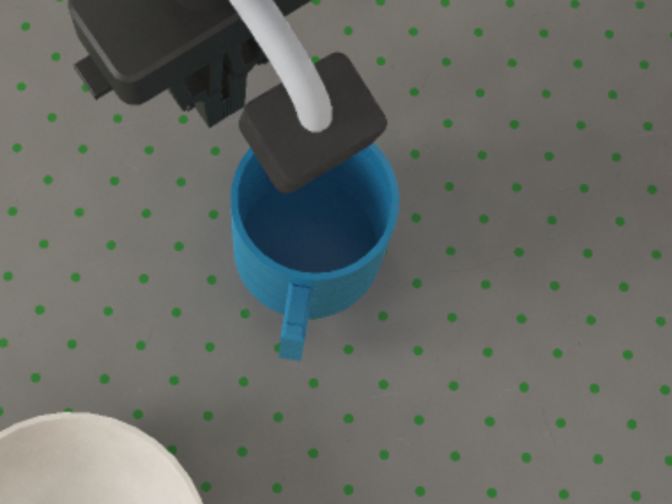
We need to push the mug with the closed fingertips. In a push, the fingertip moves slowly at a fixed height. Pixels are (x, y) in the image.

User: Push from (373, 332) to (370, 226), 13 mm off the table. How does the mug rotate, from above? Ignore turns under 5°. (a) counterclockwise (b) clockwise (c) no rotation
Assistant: a
